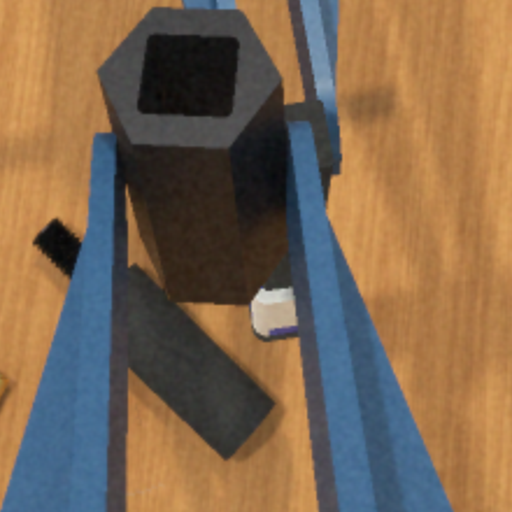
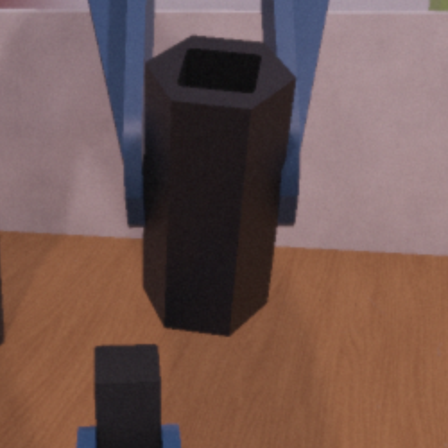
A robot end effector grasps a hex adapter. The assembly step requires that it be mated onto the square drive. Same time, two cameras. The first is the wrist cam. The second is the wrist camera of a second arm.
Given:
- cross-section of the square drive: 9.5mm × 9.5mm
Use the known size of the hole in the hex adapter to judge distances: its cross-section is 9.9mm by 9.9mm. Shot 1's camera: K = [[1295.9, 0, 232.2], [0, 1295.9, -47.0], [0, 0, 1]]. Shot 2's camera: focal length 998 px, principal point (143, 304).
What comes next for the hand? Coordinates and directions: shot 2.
Tilt the hex adapter's tail end 11 deg away from the viewer, pivoting on its leading end. Twist it 12 deg anticlockwise, as seen from its tail end. Move the hex adapter 12 mm to the left and 14 mm toward the viewer. Then push it straight on.
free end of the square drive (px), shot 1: (293, 136)
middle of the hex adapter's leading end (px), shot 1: (215, 241)
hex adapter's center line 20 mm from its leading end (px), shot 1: (203, 165)
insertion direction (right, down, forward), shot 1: [0.02, 0.45, 0.89]
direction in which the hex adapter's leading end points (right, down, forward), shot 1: [0.06, 0.62, 0.78]
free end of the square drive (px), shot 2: (126, 363)
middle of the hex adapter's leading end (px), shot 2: (204, 296)
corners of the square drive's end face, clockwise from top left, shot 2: (94, 345), (158, 343), (161, 381), (93, 383)
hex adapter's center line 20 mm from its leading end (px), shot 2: (211, 191)
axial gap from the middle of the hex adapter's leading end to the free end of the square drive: 3 mm
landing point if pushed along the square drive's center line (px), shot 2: (203, 311)
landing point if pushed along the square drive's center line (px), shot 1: (216, 247)

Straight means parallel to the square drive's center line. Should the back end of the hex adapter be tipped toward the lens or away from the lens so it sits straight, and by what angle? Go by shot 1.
Toward the lens, 11°

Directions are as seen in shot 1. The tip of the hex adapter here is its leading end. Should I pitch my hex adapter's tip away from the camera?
Yes.
